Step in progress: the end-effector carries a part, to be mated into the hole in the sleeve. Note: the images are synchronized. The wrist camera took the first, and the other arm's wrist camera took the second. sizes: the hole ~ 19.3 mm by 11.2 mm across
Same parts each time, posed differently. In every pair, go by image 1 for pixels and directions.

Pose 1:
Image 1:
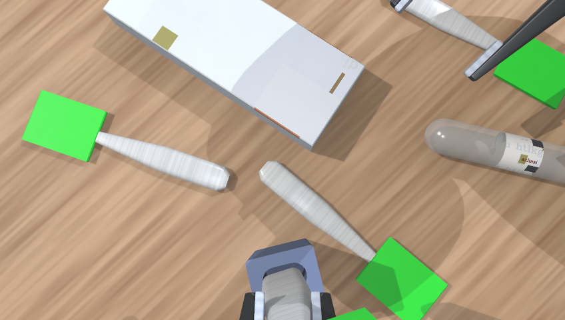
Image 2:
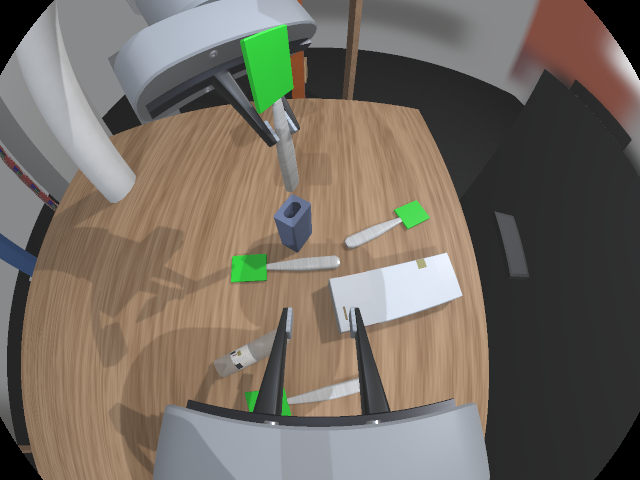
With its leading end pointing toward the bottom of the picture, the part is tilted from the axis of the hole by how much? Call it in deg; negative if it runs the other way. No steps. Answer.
0

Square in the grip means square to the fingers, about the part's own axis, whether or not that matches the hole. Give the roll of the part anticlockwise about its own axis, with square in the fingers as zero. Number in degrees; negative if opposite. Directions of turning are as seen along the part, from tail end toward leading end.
17

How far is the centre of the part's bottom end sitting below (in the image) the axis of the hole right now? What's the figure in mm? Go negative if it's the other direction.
-4.3

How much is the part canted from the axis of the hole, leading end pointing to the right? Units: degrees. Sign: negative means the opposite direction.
-2

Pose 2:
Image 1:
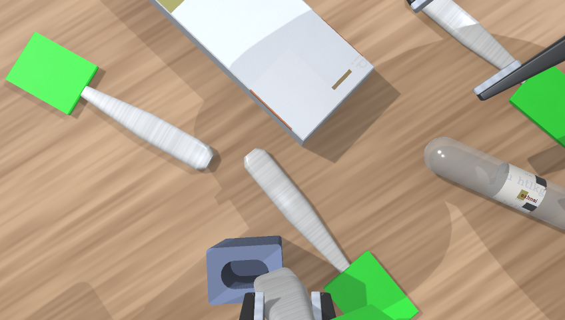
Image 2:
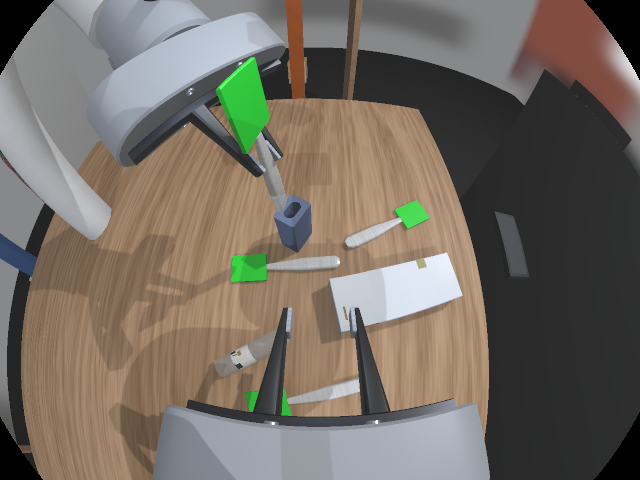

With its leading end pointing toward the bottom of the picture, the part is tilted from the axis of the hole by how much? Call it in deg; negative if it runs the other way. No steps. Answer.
1

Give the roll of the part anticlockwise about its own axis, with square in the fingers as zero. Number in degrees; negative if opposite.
19

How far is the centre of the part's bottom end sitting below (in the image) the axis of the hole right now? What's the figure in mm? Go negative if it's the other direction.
-1.3

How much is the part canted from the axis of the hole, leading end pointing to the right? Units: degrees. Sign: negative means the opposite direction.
-5

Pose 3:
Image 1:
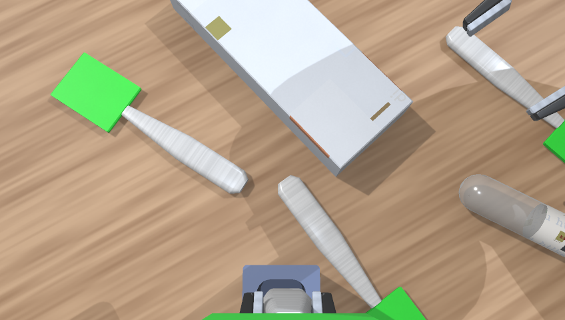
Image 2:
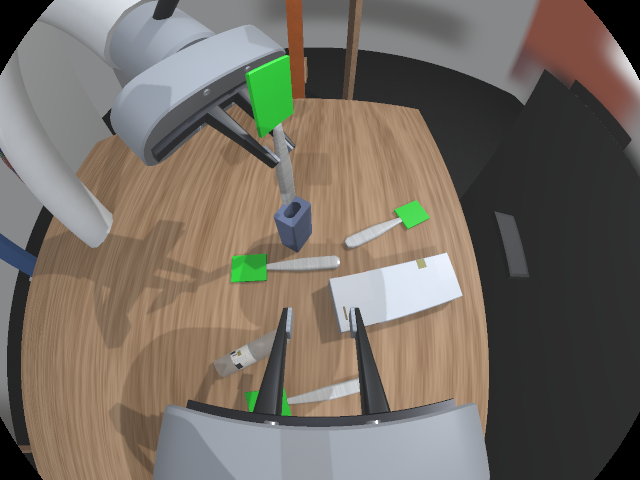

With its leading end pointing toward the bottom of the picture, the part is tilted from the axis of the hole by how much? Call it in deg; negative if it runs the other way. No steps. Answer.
0

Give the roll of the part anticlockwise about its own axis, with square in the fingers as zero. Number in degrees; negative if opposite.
0

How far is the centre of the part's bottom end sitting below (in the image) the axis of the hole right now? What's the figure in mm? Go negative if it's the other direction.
0.1

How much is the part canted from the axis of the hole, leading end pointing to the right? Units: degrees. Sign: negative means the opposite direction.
0
